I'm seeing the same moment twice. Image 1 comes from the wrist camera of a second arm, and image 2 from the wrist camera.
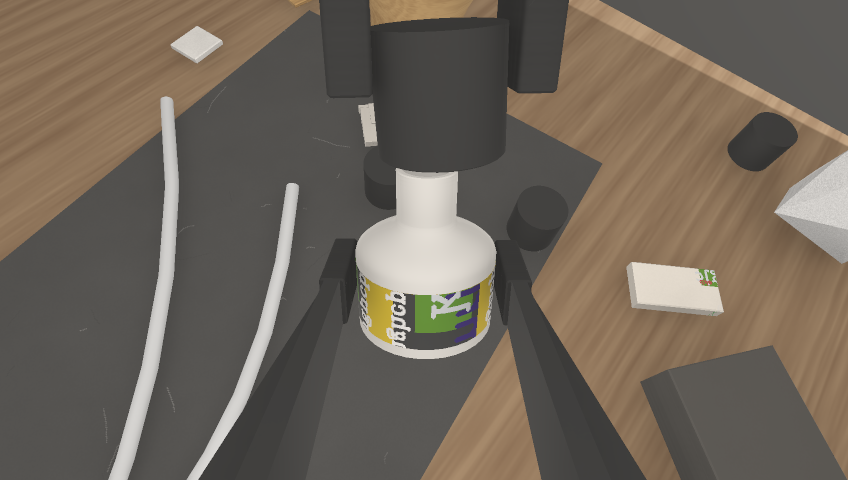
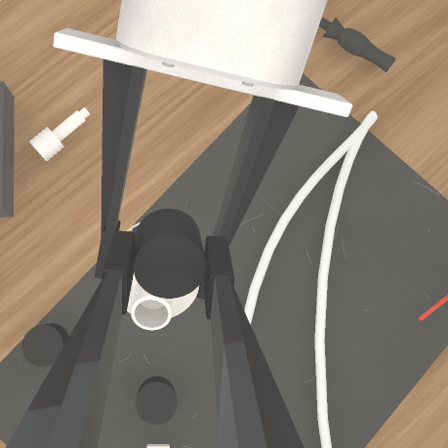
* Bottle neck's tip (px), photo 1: (426, 167)
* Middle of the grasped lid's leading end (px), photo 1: (441, 150)
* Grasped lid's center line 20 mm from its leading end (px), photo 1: (438, 45)
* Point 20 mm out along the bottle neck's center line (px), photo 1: (427, 105)
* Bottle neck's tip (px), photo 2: (151, 314)
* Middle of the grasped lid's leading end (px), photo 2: (167, 237)
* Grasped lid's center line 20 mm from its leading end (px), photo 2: (169, 262)
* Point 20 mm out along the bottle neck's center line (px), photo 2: (148, 340)
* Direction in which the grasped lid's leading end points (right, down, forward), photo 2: [-0.05, -0.44, 0.90]
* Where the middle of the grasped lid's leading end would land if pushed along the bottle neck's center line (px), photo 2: (169, 215)
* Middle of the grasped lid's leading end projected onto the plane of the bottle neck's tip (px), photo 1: (439, 248)
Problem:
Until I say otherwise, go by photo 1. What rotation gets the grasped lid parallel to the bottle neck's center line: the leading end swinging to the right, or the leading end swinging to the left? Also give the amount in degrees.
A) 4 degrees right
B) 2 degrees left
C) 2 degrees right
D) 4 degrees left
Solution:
D
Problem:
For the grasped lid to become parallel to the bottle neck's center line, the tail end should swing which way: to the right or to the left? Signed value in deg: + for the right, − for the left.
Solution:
4
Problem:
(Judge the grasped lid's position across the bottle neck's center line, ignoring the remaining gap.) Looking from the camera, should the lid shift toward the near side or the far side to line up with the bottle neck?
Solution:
Far side
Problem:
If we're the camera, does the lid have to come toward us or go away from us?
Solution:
away from us
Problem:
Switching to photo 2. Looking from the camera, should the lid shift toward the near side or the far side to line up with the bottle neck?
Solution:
Far side
